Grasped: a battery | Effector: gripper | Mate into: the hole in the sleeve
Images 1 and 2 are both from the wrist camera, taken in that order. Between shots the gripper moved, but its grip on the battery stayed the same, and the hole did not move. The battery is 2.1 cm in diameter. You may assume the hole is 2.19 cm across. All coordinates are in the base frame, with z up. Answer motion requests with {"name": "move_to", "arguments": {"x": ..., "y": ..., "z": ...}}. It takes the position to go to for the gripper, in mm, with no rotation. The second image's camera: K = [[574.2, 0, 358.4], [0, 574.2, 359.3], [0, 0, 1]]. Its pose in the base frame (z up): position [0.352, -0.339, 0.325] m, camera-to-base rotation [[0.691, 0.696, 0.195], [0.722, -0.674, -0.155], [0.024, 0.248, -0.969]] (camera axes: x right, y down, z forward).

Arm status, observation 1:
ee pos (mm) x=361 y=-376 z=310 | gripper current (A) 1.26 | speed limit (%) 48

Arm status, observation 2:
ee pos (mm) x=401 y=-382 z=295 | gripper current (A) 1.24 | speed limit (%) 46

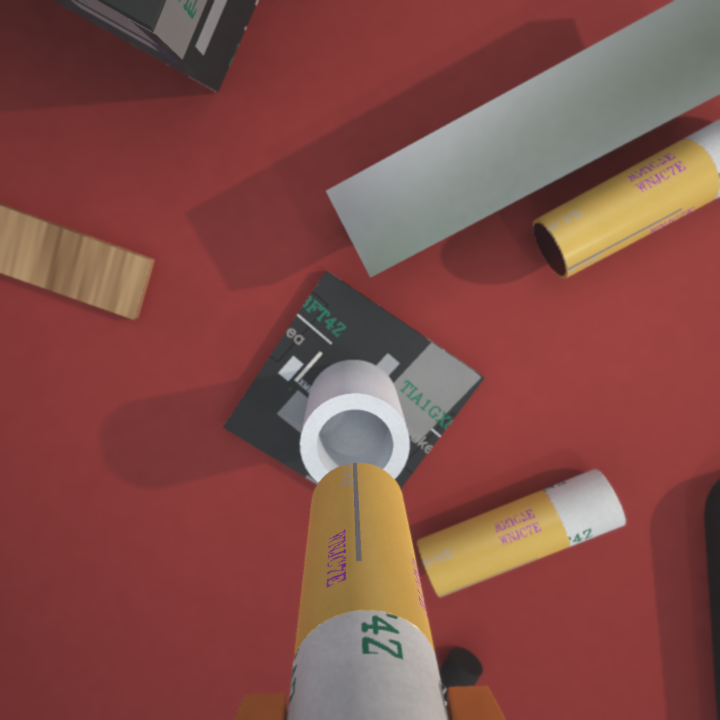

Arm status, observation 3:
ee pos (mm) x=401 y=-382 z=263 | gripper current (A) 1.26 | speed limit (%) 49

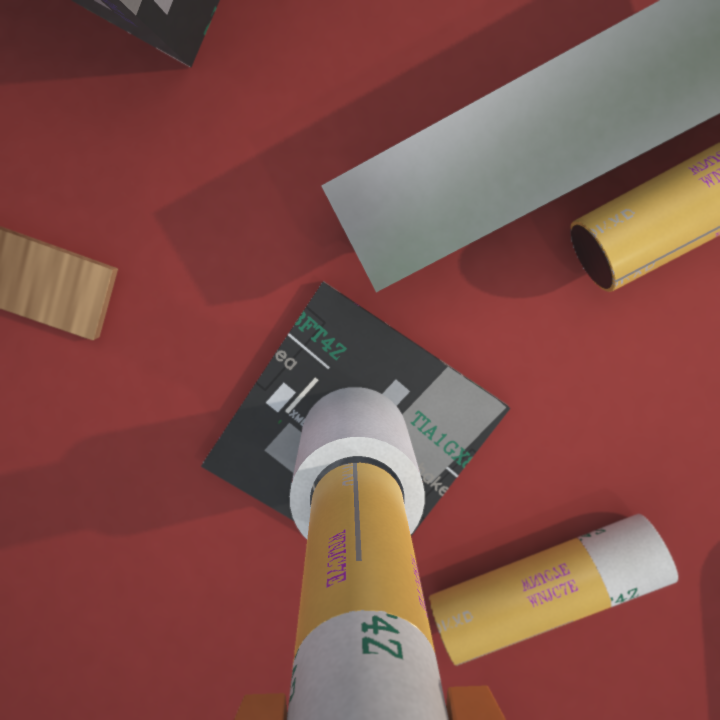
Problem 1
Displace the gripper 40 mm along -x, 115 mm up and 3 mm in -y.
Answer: {"name": "move_to", "arguments": {"x": 361, "y": -385, "z": 378}}
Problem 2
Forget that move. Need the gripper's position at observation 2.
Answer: x=401 y=-382 z=295
